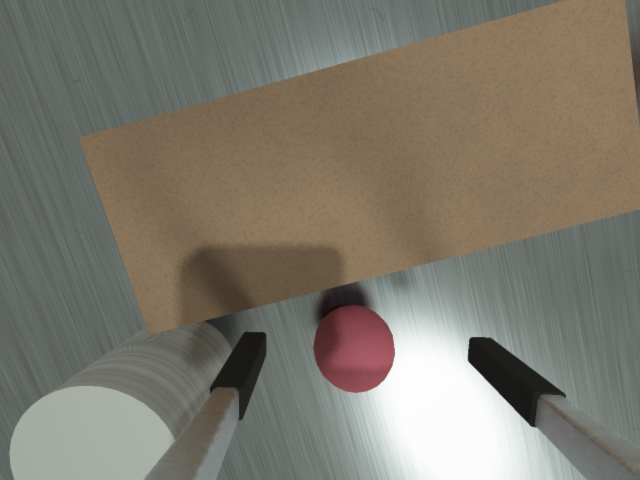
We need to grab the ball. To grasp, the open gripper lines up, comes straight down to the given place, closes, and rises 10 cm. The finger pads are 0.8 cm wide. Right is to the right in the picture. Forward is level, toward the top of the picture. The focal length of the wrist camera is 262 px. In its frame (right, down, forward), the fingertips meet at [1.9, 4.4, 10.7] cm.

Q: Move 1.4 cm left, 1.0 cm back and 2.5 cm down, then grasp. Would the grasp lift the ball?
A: Yes

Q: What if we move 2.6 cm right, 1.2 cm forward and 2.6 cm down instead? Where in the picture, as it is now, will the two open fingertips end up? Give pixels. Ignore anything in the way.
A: [329, 295] and [492, 298]

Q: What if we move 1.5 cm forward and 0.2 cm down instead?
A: [266, 307] and [467, 312]
